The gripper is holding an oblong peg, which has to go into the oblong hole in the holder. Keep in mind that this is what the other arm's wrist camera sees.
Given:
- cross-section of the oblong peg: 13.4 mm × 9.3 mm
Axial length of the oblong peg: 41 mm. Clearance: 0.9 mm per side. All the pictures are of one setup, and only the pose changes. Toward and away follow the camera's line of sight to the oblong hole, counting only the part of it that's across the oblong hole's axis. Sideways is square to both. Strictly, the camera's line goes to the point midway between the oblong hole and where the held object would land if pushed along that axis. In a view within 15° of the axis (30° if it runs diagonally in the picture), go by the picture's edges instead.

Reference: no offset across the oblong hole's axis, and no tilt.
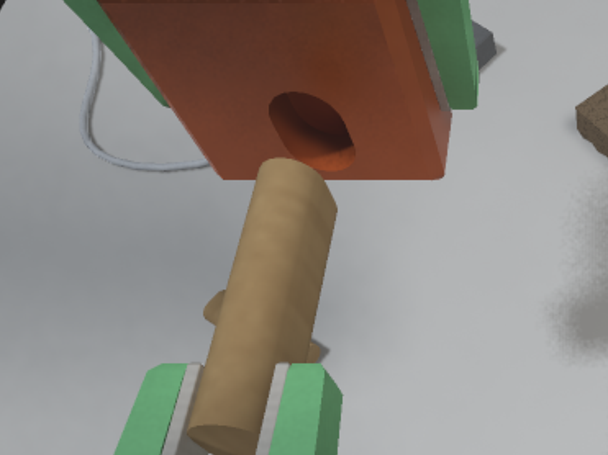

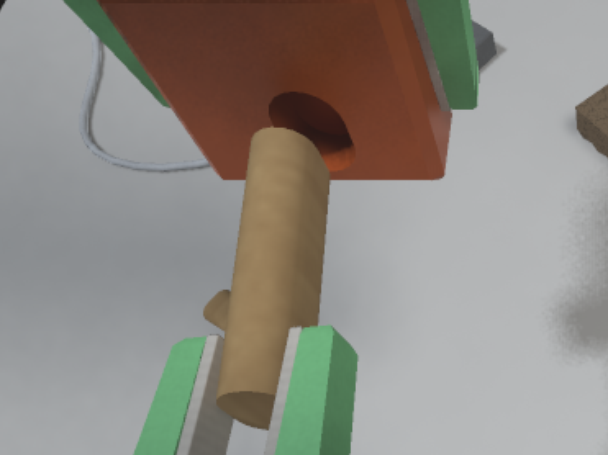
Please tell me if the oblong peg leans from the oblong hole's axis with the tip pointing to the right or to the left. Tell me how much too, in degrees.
left, 5.5°
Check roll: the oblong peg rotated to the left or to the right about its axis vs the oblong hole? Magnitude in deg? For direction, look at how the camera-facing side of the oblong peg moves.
left, 0.5°

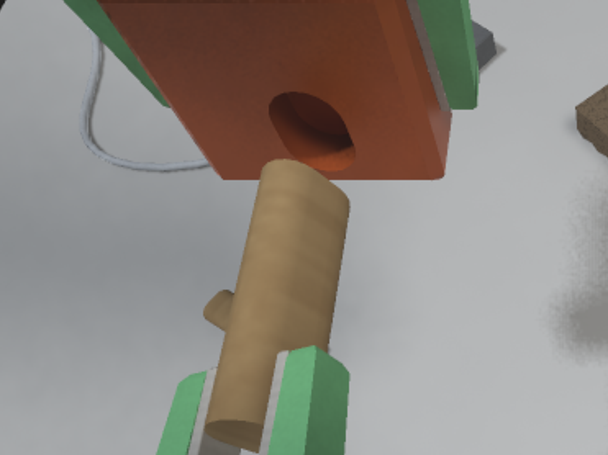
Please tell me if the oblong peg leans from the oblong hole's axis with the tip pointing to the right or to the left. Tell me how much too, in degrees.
left, 1.7°
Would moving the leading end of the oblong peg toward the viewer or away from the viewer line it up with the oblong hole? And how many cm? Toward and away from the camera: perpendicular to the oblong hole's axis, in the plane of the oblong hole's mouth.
toward, 0.2 cm
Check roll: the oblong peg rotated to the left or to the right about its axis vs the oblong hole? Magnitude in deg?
left, 30.7°

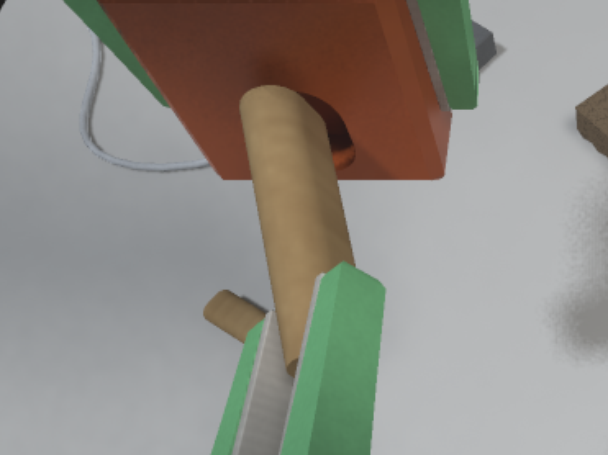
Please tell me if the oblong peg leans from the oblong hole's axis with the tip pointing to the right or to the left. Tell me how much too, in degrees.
left, 18.5°
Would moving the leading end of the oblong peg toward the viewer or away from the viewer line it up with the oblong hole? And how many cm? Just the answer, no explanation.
away, 0.3 cm
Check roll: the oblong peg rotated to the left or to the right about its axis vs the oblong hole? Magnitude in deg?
left, 13.8°

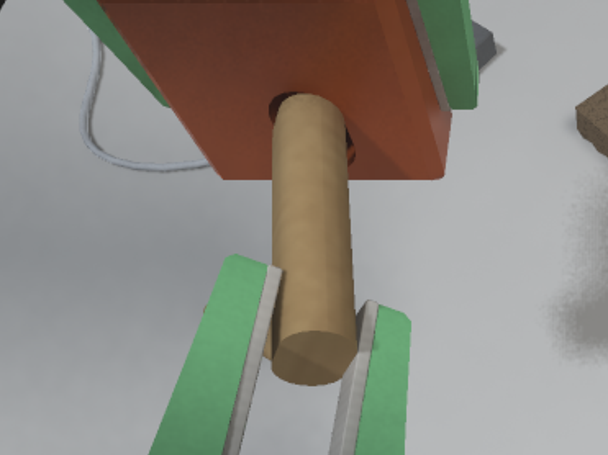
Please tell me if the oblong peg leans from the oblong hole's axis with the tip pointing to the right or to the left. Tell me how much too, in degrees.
left, 9.4°
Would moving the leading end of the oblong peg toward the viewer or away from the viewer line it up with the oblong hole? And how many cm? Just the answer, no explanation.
away, 0.2 cm
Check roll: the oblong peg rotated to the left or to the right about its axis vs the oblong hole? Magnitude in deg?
right, 34.7°

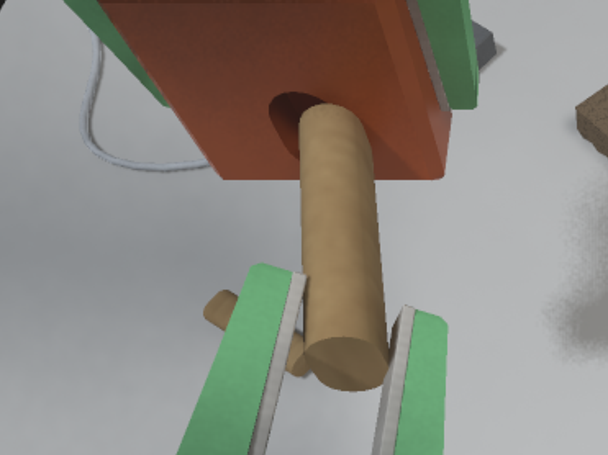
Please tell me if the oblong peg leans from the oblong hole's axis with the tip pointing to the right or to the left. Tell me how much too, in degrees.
left, 9.7°
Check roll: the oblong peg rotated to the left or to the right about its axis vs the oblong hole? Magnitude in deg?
right, 1.0°

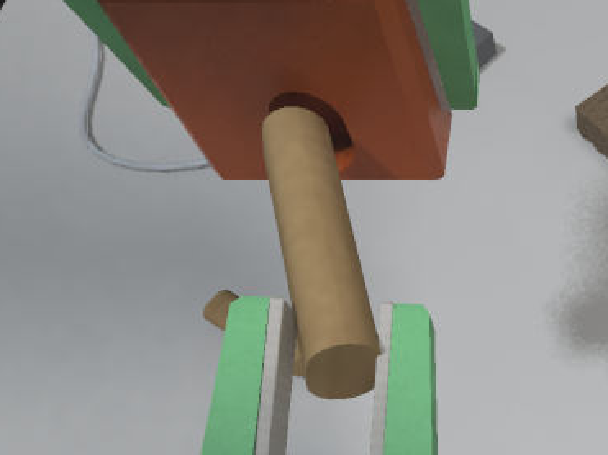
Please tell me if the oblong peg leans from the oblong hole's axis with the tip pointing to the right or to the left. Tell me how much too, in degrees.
left, 16.6°
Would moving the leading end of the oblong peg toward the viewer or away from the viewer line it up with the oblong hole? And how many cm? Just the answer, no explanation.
0.0 cm
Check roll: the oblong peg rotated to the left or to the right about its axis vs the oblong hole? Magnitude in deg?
right, 22.1°

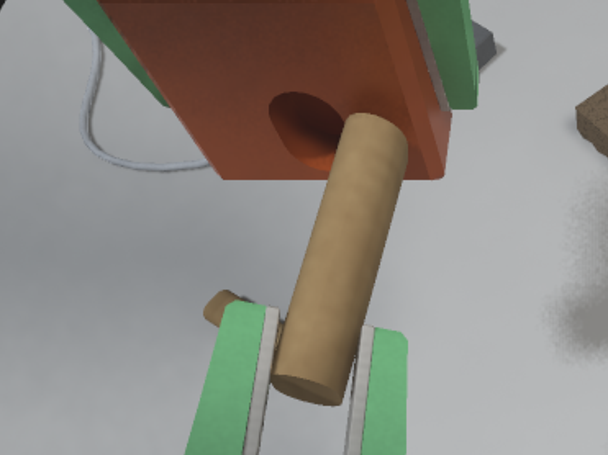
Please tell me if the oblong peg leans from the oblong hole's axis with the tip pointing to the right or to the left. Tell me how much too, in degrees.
right, 3.9°
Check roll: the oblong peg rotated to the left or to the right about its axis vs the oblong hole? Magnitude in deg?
right, 15.9°
